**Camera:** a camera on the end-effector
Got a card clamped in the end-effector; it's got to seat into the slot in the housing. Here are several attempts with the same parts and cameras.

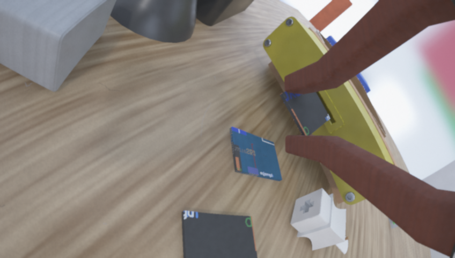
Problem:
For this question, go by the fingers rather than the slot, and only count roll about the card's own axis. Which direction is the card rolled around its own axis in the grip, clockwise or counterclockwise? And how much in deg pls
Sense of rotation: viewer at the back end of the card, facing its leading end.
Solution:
Counterclockwise, 23°

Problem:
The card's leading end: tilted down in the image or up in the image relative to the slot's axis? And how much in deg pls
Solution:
Up, 19°

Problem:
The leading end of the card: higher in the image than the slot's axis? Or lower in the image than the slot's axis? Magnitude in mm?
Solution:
Higher, 2.0 mm

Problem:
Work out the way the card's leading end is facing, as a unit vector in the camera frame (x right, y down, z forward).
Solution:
[0.71, -0.32, 0.63]

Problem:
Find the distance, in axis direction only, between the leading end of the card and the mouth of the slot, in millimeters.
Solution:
9.0 mm

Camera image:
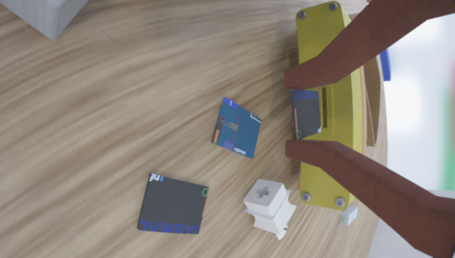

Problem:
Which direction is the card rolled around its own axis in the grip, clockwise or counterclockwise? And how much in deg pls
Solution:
Counterclockwise, 1°

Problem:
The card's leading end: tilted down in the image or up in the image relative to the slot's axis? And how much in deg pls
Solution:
Up, 7°

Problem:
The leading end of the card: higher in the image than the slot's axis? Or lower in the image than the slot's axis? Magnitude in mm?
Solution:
Lower, 3.2 mm

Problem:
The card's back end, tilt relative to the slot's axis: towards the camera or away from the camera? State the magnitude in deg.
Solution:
Towards, 2°

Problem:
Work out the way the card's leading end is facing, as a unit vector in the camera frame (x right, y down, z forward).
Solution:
[0.71, -0.12, 0.70]

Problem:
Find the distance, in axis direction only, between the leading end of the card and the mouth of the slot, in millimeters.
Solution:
4.9 mm

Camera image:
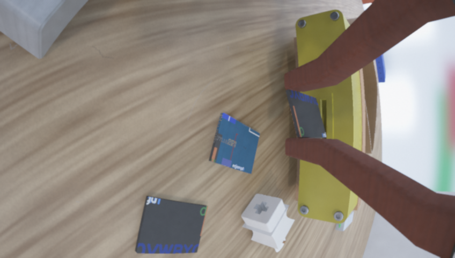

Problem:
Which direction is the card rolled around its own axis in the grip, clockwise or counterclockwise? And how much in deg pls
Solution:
Counterclockwise, 16°

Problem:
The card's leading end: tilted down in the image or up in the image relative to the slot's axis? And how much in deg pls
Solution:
Down, 1°

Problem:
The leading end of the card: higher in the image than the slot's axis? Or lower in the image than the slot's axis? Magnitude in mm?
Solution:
Higher, 1.4 mm

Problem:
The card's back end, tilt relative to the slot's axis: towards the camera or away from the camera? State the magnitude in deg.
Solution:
Away, 4°

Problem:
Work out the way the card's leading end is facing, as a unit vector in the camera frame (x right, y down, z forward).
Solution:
[0.74, 0.03, 0.67]

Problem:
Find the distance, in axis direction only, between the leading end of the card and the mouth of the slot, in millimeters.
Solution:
2.2 mm

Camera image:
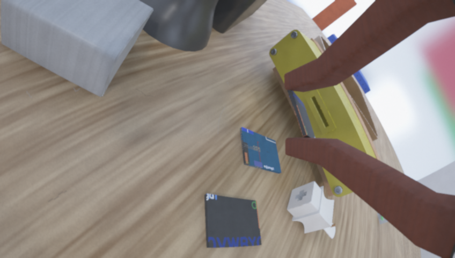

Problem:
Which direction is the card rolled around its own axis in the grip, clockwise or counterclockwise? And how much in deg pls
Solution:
Counterclockwise, 20°

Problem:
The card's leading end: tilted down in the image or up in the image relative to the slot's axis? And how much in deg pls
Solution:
Down, 10°

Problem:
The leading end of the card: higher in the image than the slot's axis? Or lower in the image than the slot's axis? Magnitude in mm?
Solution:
Lower, 8.3 mm

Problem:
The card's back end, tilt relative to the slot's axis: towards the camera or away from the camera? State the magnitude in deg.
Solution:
Towards, 13°

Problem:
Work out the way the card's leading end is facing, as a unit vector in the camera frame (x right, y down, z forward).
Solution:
[0.51, 0.13, 0.85]

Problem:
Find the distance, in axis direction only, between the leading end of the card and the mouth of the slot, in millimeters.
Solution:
29.0 mm

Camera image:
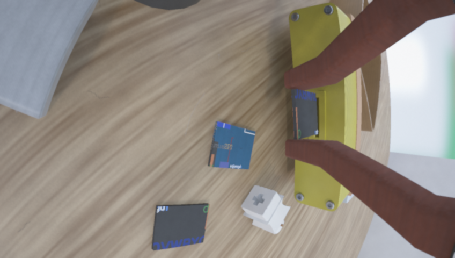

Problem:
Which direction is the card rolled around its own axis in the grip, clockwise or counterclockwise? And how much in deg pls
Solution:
Counterclockwise, 1°

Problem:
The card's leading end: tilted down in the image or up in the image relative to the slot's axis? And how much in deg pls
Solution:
Down, 4°

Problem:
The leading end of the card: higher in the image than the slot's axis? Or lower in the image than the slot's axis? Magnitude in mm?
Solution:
Higher, 2.5 mm

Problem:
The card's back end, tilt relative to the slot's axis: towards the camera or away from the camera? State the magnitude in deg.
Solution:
Towards, 7°

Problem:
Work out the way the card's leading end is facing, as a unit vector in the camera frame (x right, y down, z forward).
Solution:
[0.65, -0.07, 0.75]

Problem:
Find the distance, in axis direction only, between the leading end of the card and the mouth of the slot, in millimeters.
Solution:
4.2 mm

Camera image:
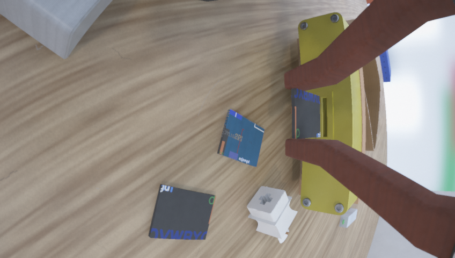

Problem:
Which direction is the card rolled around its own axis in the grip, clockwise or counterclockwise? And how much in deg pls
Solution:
0°

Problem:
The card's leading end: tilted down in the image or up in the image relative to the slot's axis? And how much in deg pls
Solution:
0°

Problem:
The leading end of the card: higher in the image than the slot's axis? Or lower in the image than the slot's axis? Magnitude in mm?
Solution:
0.0 mm

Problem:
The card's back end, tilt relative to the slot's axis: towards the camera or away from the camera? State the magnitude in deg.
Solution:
0°

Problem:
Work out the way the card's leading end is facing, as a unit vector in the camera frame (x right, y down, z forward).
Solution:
[0.71, 0.00, 0.70]

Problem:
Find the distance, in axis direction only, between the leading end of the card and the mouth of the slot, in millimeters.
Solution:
10.2 mm

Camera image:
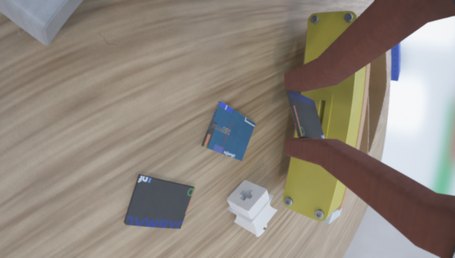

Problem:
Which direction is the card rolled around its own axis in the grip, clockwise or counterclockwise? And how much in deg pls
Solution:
Counterclockwise, 18°

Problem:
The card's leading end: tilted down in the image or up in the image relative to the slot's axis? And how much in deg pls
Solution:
Down, 5°

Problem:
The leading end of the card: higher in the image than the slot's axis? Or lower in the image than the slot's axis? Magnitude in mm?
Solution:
Higher, 0.1 mm

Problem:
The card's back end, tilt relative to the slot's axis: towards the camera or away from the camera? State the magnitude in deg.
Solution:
0°

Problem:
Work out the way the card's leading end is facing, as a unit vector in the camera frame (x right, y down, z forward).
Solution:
[0.70, 0.08, 0.71]

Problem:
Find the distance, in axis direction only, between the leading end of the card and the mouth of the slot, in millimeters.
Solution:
2.7 mm

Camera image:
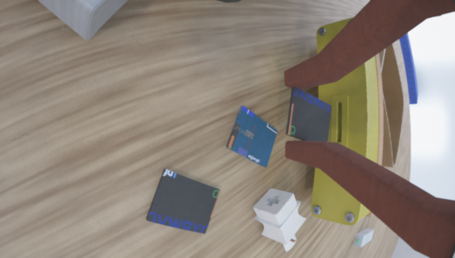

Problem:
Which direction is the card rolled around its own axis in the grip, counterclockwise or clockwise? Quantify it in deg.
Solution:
Counterclockwise, 2°

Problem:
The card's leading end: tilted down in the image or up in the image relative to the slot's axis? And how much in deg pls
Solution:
Down, 5°

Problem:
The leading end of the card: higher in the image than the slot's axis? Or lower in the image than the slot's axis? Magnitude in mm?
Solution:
Lower, 4.3 mm

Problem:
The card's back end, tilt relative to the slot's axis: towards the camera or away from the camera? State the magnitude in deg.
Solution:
Away, 11°

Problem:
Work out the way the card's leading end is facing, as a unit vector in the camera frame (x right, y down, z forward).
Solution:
[0.86, 0.23, 0.46]

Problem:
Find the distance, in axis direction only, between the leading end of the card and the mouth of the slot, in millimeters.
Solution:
13.2 mm
